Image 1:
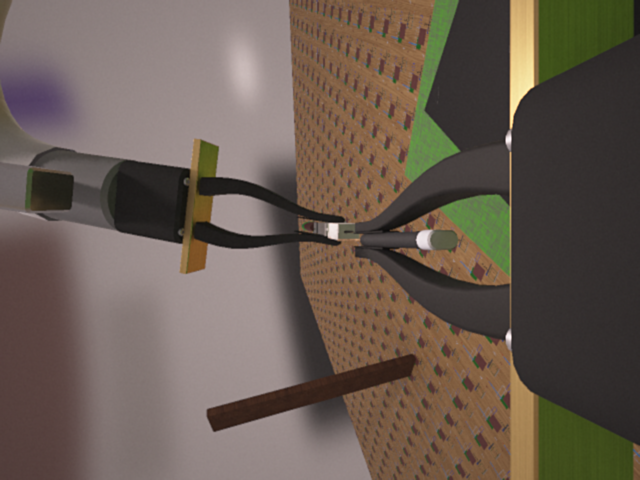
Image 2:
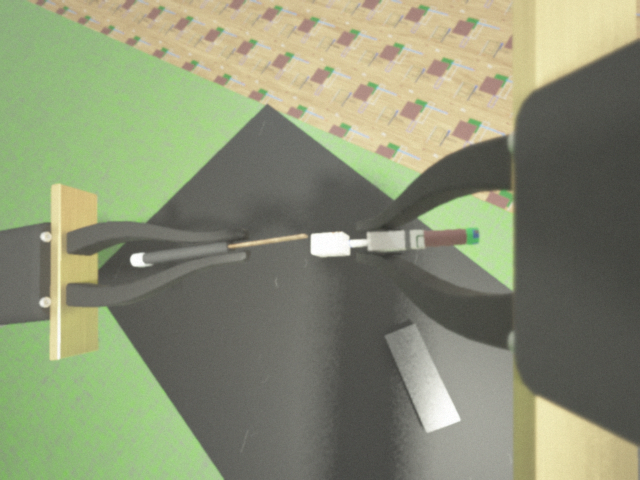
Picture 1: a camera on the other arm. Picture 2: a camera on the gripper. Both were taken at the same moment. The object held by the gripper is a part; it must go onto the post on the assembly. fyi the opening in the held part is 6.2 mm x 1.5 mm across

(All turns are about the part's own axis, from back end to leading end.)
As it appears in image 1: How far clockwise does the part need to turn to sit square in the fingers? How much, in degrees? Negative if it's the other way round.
8
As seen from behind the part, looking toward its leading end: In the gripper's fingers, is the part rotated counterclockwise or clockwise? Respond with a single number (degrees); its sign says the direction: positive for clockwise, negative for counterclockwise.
8
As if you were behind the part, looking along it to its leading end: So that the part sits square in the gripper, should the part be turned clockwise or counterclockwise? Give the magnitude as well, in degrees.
counterclockwise, 8 deg
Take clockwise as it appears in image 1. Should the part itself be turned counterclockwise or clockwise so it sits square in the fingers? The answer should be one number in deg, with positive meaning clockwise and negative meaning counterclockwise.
8
